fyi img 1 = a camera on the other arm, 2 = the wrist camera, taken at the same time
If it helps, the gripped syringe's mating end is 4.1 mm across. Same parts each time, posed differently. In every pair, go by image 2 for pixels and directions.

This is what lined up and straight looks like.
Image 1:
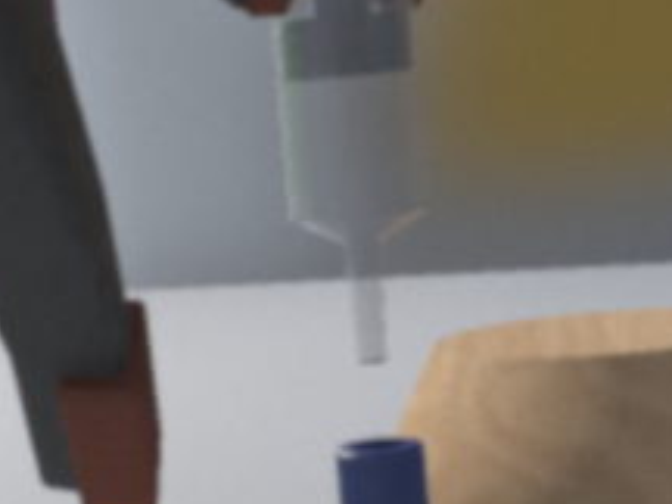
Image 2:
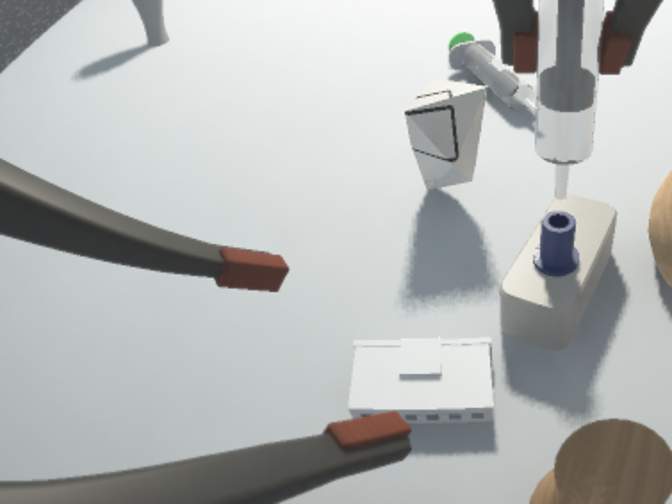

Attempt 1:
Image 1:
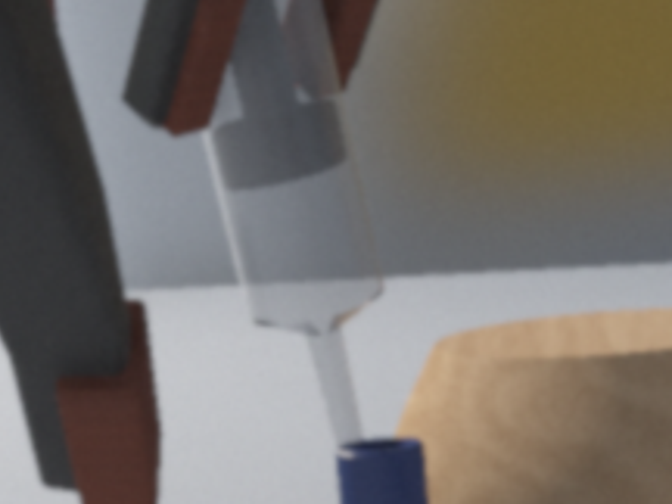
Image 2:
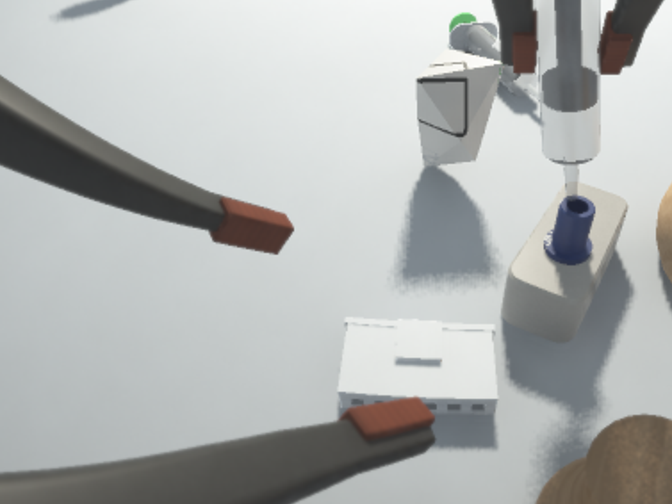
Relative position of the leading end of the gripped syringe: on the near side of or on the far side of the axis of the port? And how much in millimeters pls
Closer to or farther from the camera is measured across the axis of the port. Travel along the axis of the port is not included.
far side, 2.6 mm
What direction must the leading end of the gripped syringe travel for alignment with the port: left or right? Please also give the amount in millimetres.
right, 2.3 mm
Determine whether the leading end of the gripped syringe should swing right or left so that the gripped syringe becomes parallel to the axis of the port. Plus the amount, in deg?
left, 10.7°

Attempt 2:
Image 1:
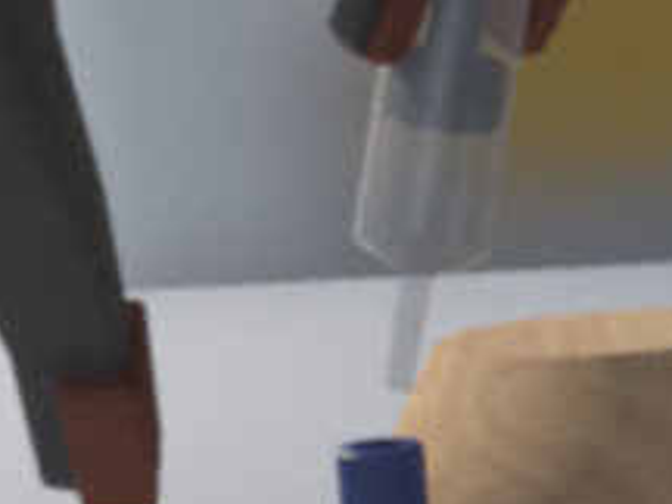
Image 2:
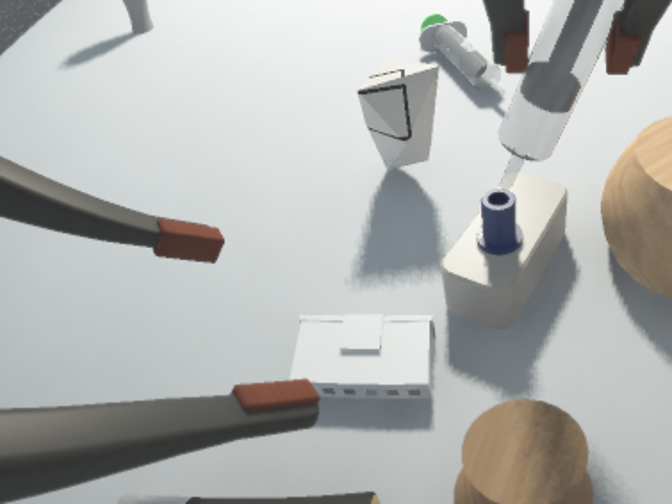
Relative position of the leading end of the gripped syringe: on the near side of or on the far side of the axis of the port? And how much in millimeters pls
near side, 1.6 mm
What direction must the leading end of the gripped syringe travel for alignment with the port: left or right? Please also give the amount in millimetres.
left, 1.9 mm
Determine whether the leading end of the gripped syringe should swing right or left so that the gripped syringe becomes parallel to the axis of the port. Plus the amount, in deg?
right, 19.9°

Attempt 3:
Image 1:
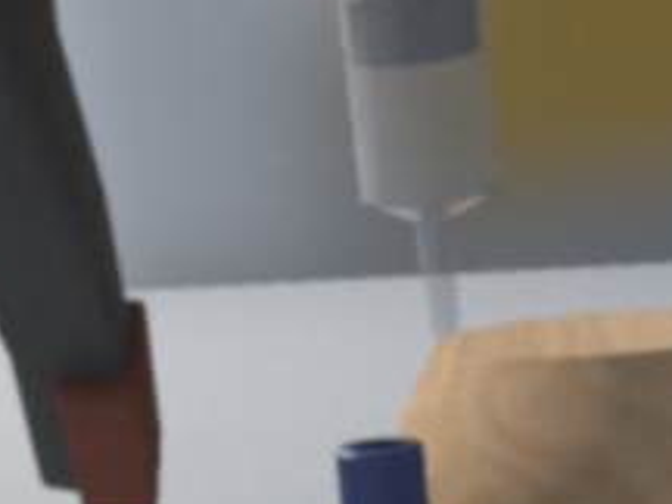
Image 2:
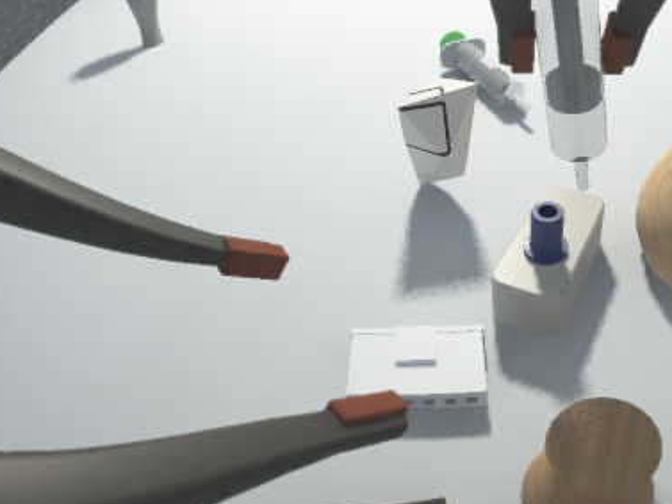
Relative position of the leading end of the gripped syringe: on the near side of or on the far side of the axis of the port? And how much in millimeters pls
near side, 1.5 mm
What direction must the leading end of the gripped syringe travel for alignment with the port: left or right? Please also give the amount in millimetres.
left, 9.8 mm
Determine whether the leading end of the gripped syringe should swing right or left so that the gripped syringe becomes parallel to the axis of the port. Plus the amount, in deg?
left, 7.7°

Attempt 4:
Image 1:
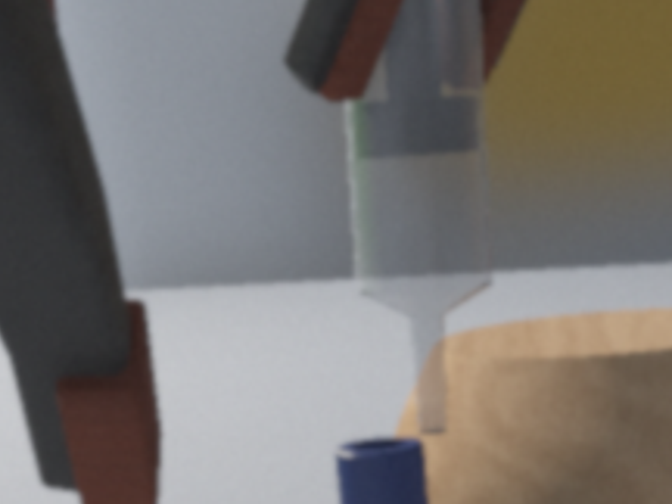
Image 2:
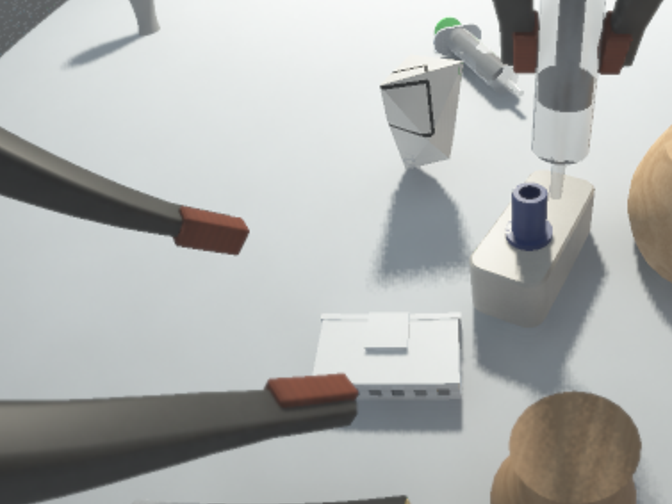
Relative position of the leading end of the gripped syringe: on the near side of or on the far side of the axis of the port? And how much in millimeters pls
near side, 1.5 mm
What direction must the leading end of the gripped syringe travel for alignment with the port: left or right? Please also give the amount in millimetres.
left, 7.2 mm
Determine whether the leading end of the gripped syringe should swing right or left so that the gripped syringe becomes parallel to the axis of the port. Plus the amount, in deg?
right, 1.7°

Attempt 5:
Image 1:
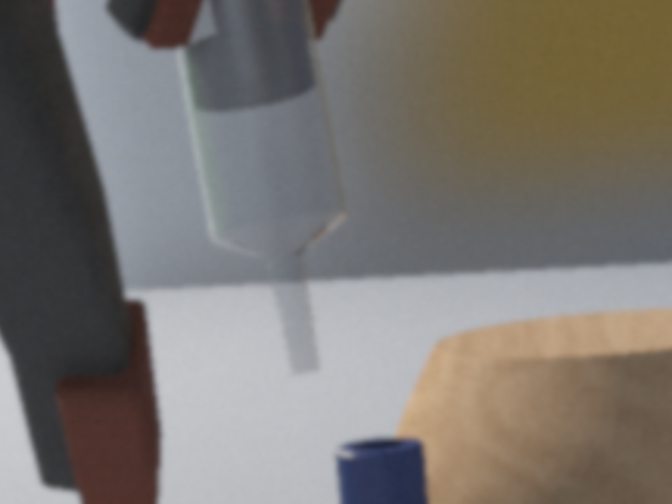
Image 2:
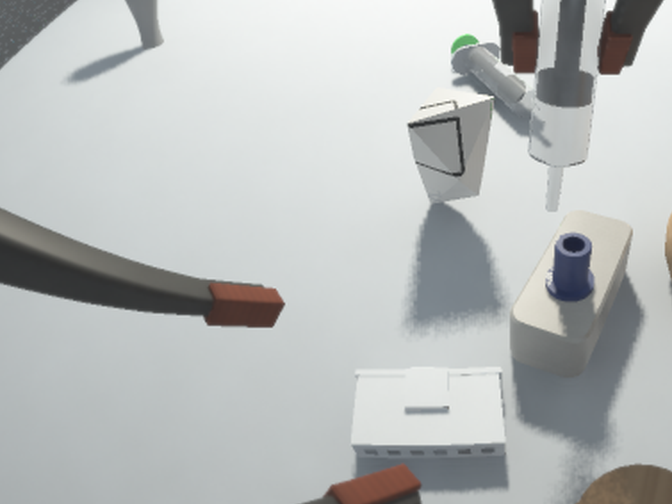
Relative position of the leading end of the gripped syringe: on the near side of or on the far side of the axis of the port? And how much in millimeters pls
far side, 3.7 mm
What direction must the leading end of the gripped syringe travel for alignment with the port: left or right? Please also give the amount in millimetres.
right, 6.6 mm
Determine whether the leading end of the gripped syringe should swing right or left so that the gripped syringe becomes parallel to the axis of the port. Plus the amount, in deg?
right, 2.5°
